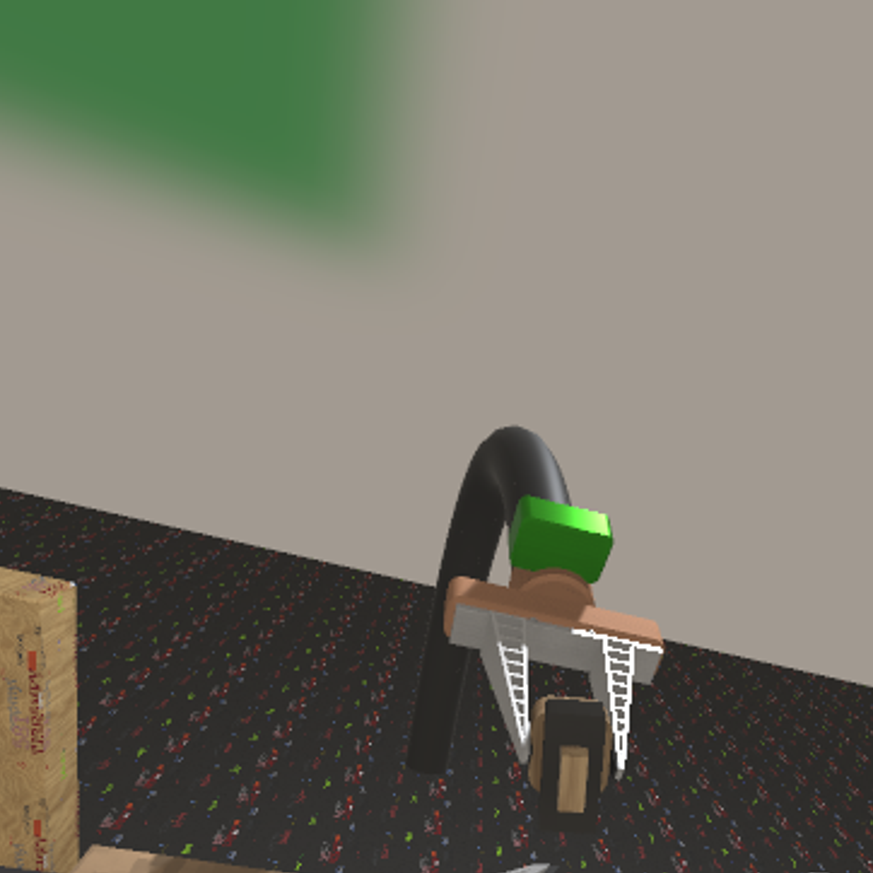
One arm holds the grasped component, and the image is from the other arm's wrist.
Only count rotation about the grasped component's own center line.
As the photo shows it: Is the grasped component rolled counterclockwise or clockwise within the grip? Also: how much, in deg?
counterclockwise, 9°

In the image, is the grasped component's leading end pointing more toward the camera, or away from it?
toward

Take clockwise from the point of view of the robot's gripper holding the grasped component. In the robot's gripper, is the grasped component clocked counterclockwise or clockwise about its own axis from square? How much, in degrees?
clockwise, 9°

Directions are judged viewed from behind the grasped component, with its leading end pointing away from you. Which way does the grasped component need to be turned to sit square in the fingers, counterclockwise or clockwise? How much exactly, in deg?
counterclockwise, 9°

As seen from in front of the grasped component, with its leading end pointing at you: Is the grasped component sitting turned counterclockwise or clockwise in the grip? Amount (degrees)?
counterclockwise, 9°
